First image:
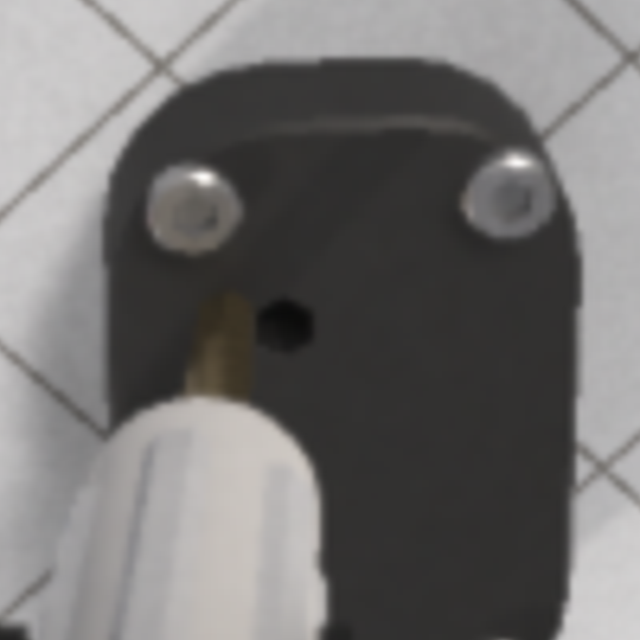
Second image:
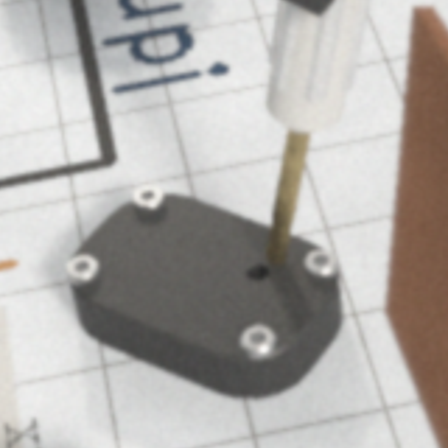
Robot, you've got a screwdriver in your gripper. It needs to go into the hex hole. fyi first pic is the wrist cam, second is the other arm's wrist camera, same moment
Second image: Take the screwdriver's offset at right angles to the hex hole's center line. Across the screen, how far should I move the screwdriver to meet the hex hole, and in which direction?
3 mm to the left

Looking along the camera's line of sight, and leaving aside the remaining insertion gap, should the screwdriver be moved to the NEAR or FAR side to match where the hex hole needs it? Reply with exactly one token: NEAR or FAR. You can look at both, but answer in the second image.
NEAR

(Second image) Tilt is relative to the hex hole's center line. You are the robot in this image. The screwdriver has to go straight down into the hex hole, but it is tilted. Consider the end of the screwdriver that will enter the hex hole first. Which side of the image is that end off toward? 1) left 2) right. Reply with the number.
1

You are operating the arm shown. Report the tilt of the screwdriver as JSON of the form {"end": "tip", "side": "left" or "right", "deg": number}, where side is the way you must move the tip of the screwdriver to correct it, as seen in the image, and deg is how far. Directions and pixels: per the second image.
{"end": "tip", "side": "right", "deg": 13}

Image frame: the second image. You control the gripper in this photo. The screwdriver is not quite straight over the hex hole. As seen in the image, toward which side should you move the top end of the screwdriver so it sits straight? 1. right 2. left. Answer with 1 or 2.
2
